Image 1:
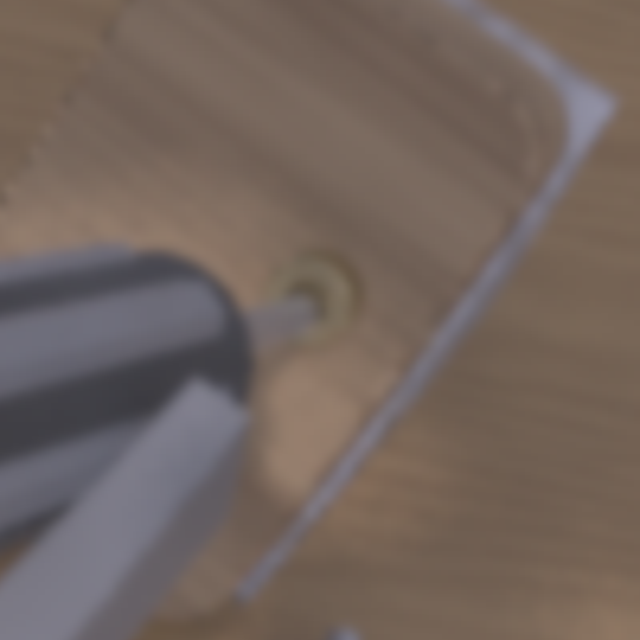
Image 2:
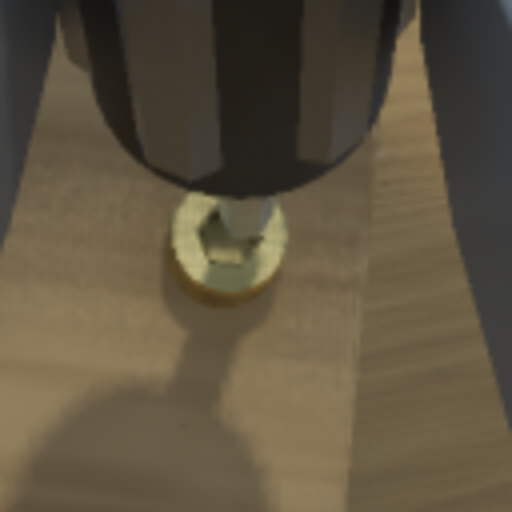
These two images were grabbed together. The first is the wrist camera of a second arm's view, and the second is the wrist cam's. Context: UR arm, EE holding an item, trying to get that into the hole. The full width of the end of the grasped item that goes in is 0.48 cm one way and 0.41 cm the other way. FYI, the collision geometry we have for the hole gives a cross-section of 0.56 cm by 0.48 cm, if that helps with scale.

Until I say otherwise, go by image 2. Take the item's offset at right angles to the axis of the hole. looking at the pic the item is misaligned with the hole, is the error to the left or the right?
to the right
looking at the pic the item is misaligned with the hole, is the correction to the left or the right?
to the left
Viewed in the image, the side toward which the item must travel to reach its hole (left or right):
Left
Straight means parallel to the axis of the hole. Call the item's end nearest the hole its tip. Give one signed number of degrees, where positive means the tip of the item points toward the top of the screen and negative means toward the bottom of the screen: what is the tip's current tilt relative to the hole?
-4
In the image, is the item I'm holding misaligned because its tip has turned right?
Yes
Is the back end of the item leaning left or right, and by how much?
Left, 6°
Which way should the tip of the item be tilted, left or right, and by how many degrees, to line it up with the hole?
Left, 6 degrees
